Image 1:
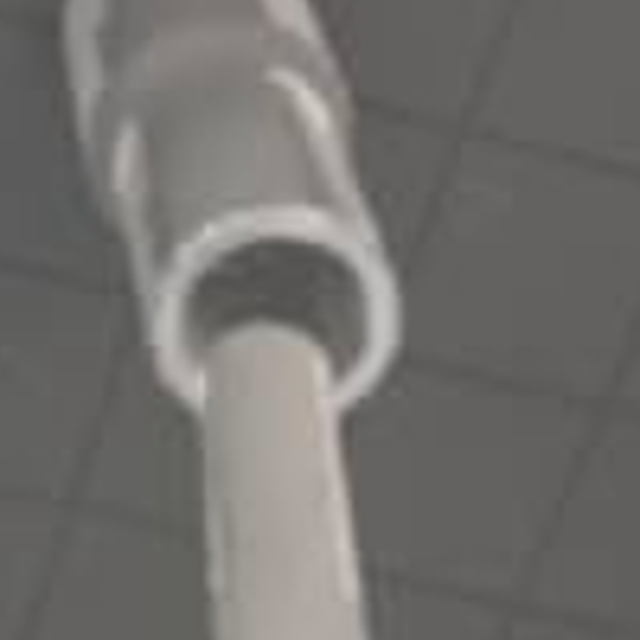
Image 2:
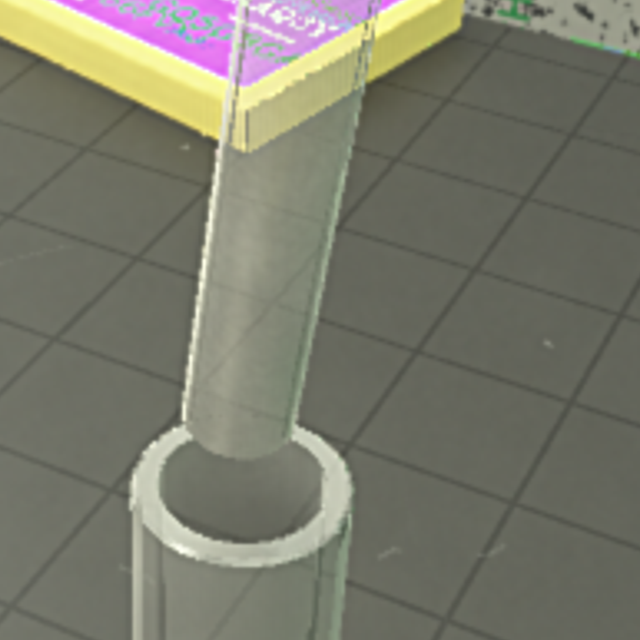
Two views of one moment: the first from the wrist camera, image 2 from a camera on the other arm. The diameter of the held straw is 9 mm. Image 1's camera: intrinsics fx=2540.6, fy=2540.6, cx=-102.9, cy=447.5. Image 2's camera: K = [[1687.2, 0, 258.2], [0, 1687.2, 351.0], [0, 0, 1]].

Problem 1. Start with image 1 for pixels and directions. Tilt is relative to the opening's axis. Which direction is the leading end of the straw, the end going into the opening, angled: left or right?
right
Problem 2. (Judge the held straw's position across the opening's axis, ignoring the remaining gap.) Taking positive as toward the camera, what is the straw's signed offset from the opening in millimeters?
+0.8 mm
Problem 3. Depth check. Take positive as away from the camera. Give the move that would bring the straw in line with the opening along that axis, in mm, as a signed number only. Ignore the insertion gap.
+0.8
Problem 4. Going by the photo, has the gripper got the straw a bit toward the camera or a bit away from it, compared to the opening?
A bit toward the camera, 0.8 mm.
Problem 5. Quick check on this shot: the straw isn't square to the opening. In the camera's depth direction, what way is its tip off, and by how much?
Toward the camera, 5°
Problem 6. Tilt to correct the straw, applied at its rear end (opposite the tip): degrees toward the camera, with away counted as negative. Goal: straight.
5°
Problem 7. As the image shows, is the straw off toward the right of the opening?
No
